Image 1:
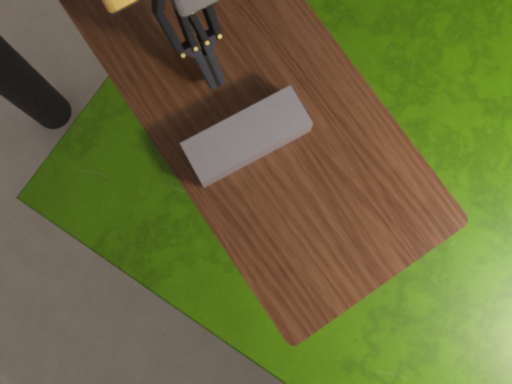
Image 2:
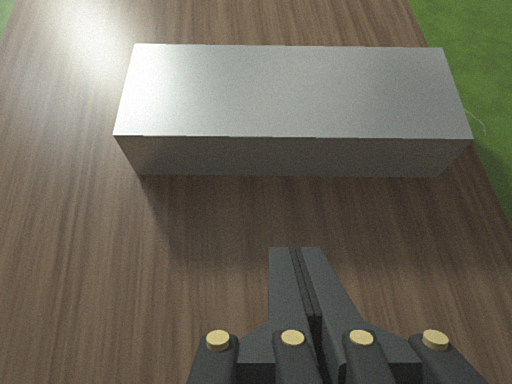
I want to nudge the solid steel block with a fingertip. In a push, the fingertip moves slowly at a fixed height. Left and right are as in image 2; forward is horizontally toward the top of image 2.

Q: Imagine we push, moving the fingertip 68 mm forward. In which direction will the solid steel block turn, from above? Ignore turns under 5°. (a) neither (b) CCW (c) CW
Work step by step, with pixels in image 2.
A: The push goes from (293, 273) to (286, 123).
In image 2, it goes mostly up.
The center of mass is at (287, 111).
The push's line passes through the center of mass.
Pushing up, through the center of mass, slides it with almost no turn.
Answer: a

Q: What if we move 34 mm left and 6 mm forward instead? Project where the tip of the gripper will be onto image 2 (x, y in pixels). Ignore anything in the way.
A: (202, 257)
